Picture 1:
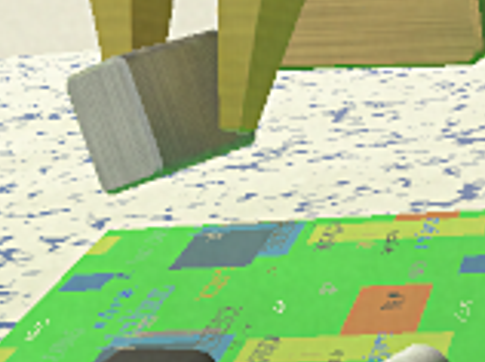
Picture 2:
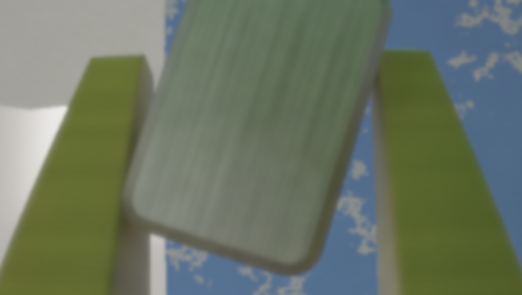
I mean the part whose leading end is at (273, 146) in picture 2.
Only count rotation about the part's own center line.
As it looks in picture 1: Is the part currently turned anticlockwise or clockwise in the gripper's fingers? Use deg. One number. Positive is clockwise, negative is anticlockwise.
-18

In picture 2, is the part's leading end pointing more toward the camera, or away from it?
Away

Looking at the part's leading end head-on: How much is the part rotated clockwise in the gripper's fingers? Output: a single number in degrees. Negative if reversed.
-18
